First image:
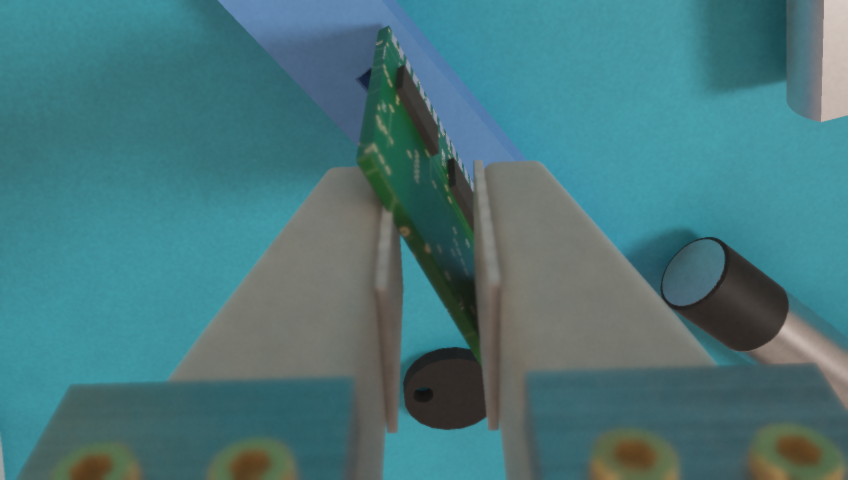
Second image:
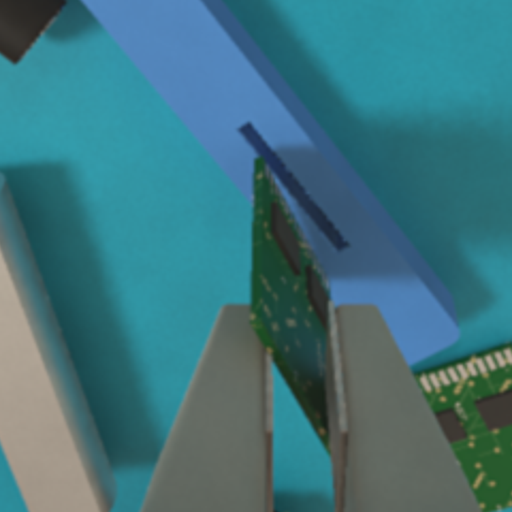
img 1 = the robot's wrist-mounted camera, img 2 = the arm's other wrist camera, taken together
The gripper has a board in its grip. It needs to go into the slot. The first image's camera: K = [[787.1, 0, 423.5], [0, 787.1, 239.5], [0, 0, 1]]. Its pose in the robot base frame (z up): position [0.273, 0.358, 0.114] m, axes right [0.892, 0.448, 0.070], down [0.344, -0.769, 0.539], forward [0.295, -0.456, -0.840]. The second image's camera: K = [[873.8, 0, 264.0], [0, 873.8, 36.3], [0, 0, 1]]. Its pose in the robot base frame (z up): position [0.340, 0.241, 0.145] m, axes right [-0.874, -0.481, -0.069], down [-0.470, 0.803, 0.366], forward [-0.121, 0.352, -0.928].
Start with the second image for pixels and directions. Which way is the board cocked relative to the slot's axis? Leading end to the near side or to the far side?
near side
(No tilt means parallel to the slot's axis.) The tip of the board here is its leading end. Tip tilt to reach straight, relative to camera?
1.8° away from the camera.
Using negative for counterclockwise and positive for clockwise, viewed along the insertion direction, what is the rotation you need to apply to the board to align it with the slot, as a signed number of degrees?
-11.6°
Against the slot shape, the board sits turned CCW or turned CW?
CW
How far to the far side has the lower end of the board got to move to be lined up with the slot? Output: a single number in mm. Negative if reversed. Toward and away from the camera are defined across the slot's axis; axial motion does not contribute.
-5.5
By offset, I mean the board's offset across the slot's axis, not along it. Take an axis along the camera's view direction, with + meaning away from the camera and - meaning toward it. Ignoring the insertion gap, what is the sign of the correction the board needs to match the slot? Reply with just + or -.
-
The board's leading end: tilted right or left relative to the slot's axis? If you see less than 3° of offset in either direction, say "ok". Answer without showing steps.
left
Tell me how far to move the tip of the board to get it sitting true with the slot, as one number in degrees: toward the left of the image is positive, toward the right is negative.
-4.0°
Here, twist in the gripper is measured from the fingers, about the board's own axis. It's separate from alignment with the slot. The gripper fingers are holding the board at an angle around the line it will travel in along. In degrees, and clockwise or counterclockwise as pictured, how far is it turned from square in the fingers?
24.8 degrees, counterclockwise
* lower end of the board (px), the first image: [433, 120]
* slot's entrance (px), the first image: [432, 149]
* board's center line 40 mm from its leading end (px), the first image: [438, 276]
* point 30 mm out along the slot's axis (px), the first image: [452, 265]
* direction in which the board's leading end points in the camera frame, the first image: [0.00, -0.51, 0.86]
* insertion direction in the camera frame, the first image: [-0.07, -0.54, 0.84]
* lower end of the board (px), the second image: [292, 221]
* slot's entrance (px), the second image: [294, 189]
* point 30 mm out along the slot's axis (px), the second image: [287, 297]
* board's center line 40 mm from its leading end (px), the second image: [301, 394]
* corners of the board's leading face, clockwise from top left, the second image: [253, 158], [262, 154], [329, 280], [321, 283]
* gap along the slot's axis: 1.8 mm
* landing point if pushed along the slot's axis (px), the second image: [293, 215]
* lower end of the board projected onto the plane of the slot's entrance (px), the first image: [432, 114]
